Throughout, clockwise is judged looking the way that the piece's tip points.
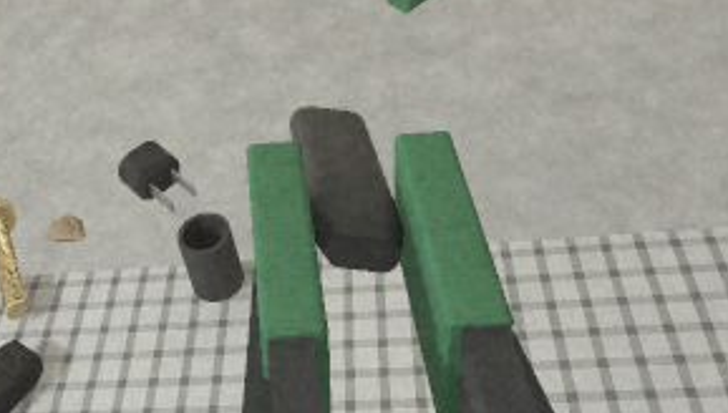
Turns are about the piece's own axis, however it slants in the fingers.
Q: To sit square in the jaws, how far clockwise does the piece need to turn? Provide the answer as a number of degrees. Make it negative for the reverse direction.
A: -11.4
